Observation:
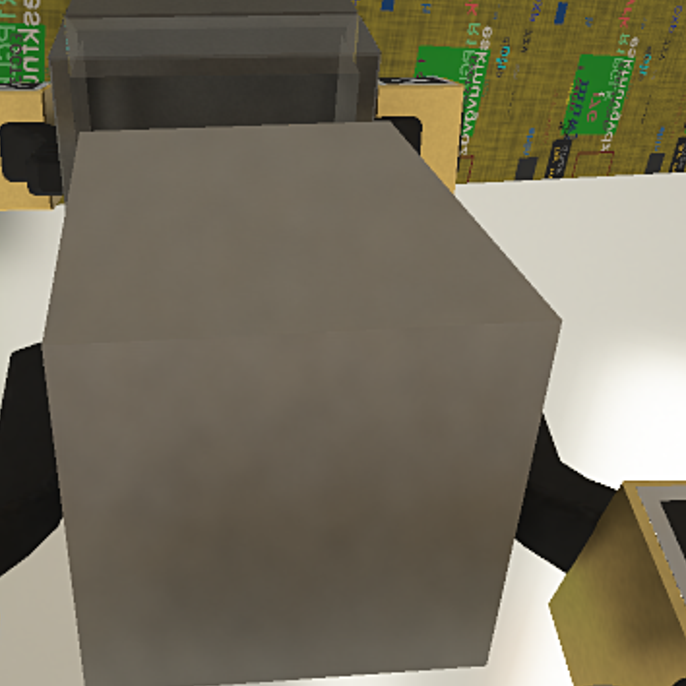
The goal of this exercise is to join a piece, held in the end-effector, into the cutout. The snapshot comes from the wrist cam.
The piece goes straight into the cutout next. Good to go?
Not yet. Tilt the piece's rear end 4 deg left and 5 deg farther from the camera, pivoting on its leading end. Shift the piece 2.4 mm left and 1.9 mm closer to the camera. Then slide it straight in.
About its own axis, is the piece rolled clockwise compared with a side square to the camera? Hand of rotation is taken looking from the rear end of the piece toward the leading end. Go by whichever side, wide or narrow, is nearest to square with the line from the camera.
Yes
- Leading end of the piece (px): x=235, y=266
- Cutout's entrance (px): x=215, y=205
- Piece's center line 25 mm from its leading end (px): x=257, y=358
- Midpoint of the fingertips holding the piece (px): x=263, y=352
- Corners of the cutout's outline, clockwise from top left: x=69, y=77, x=359, y=73, x=337, y=312, x=93, y=316
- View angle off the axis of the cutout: 27 deg
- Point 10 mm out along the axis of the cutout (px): x=217, y=236
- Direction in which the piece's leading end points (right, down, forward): [-0.08, -0.49, 0.87]
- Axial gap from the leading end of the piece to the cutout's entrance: 15.7 mm
